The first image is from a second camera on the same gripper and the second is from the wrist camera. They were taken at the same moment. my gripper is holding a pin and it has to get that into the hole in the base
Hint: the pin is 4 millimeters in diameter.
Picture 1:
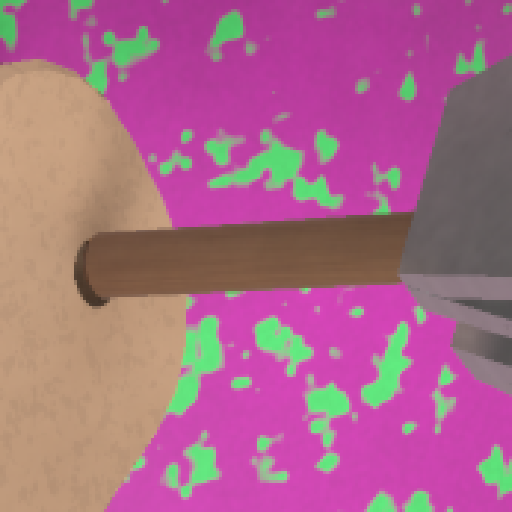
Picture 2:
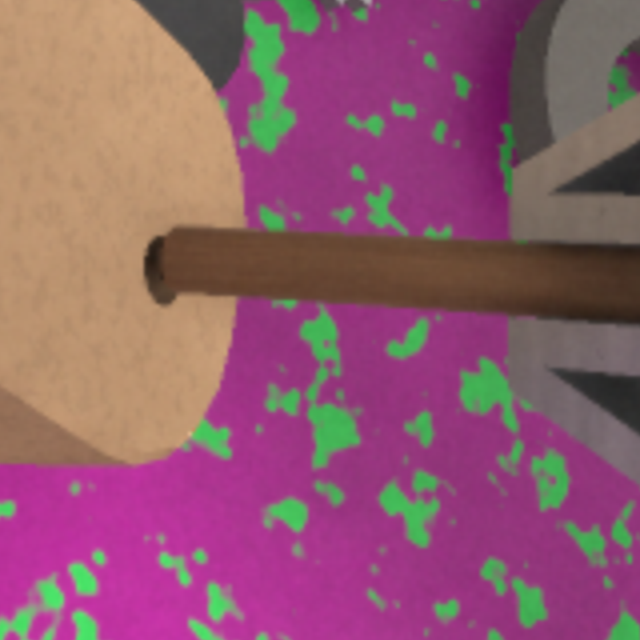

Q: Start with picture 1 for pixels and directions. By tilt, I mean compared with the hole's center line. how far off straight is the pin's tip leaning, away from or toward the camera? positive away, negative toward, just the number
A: -7°
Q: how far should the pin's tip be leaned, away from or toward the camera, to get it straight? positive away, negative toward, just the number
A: +7°
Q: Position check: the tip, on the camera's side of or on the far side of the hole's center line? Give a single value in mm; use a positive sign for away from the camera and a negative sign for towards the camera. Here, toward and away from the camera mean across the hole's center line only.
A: -0.6
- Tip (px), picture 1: (93, 266)
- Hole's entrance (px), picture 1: (95, 273)
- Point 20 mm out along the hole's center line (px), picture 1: (385, 260)
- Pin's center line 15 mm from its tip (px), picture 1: (321, 252)
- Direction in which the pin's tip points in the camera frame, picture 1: [-0.81, 0.14, 0.57]
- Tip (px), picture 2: (167, 258)
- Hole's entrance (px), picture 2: (163, 270)
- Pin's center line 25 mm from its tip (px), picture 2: (588, 282)
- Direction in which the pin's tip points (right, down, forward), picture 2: [-0.84, 0.02, 0.54]
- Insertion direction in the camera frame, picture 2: [-0.80, 0.13, 0.58]
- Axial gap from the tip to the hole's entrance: 0.3 mm
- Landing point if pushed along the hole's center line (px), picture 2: (163, 258)
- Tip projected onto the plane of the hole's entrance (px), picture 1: (89, 266)
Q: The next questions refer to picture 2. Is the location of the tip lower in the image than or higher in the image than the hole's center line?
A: Higher
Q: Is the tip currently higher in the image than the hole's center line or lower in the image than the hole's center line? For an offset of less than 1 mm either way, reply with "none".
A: none
